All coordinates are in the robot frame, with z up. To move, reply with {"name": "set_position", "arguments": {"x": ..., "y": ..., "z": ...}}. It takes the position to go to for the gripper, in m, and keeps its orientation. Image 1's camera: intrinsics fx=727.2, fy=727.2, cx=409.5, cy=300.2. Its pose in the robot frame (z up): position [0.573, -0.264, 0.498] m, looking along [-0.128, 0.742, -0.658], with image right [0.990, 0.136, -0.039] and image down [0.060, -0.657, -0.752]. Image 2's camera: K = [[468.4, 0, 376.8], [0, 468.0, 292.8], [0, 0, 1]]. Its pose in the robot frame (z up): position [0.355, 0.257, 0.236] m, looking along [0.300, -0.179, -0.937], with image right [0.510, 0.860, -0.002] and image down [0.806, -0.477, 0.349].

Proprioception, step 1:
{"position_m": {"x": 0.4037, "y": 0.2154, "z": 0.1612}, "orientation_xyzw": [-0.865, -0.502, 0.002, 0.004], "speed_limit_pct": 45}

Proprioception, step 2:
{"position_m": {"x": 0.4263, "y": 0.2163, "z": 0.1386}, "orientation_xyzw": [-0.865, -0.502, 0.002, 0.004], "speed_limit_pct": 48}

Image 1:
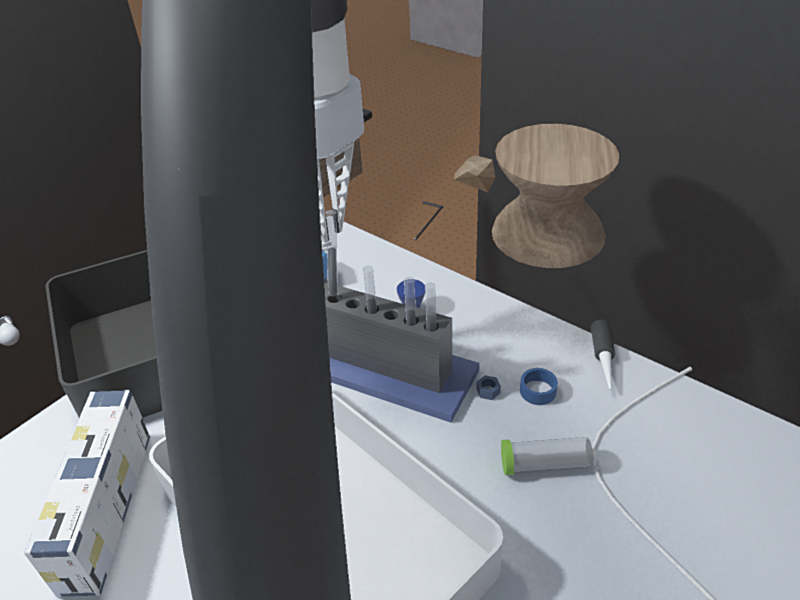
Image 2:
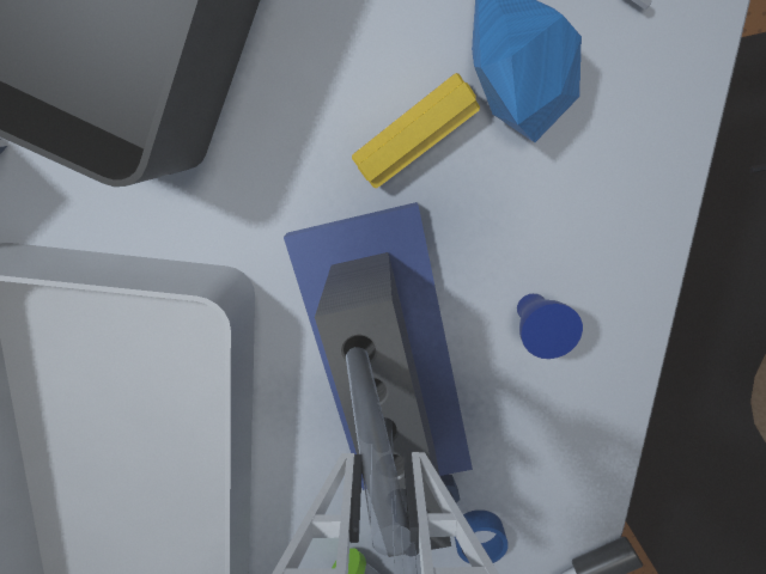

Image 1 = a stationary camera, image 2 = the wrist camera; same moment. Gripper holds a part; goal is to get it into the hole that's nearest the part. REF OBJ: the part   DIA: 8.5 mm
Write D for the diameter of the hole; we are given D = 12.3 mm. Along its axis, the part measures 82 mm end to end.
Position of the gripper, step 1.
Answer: {"x": 0.4037, "y": 0.2154, "z": 0.1612}
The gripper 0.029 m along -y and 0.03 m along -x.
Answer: {"name": "set_position", "arguments": {"x": 0.3963, "y": 0.1873, "z": 0.1386}}
